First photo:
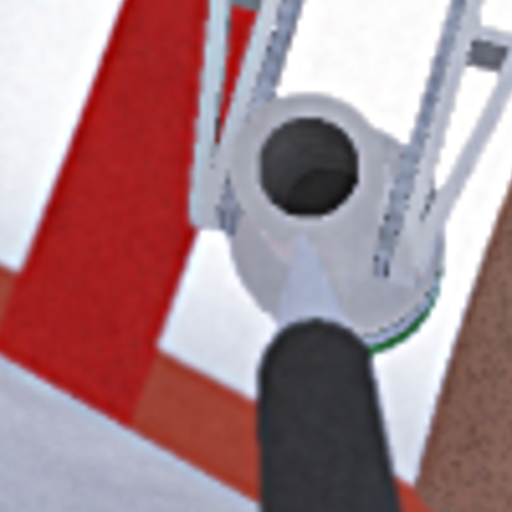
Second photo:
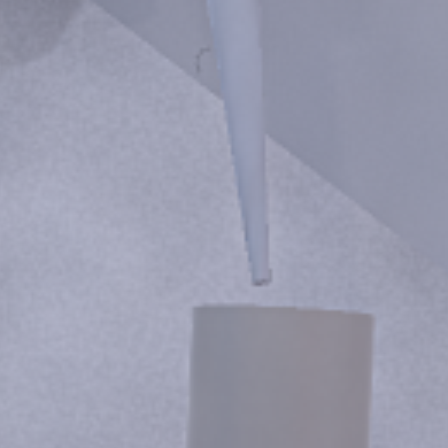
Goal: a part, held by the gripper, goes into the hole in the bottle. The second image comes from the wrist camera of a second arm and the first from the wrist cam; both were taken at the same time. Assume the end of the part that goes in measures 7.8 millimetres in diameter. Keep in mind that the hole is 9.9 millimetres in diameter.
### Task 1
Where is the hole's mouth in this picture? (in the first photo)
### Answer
(308, 167)
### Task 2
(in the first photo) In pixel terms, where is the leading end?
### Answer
(302, 243)
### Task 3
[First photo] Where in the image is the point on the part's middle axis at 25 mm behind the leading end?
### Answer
(308, 297)
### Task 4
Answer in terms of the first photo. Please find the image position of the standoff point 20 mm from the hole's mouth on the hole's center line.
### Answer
(298, 146)
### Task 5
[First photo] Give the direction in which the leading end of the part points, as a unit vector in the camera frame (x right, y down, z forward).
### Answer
[0.07, -0.14, 0.99]
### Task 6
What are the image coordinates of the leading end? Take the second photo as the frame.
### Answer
(261, 282)
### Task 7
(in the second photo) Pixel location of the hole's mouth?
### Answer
(282, 312)
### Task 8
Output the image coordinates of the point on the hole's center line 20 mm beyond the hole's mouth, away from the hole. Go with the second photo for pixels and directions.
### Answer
(293, 74)
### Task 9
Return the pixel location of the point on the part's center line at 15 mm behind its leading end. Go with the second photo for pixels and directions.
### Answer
(245, 123)
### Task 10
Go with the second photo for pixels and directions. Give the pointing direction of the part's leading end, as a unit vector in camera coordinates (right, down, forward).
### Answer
[0.07, 0.95, -0.32]
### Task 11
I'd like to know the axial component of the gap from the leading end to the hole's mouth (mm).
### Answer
2.9
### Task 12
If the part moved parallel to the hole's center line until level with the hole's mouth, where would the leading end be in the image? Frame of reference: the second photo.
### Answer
(259, 315)
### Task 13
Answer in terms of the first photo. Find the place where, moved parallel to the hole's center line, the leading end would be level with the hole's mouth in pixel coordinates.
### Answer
(303, 245)
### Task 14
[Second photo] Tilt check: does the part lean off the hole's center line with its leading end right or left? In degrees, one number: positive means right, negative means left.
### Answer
+8.0
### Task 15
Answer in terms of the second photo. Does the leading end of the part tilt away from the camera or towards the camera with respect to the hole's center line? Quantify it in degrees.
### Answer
13.0° towards
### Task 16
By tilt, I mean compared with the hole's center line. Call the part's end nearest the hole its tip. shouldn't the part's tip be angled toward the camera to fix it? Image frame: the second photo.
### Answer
no
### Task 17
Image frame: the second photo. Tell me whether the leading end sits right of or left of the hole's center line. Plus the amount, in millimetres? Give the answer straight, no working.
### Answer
1.9 mm left
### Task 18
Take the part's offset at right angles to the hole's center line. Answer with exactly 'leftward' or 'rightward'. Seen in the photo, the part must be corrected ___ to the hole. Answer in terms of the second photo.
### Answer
rightward
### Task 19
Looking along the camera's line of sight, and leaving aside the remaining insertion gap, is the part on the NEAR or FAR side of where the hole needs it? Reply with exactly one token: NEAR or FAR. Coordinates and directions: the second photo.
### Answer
FAR
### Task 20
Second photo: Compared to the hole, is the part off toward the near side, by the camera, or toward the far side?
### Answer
Toward the far side, 7.3 mm.
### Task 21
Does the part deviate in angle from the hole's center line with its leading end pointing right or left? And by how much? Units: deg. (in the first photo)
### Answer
3.4° left
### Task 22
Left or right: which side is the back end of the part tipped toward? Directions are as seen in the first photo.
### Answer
Right
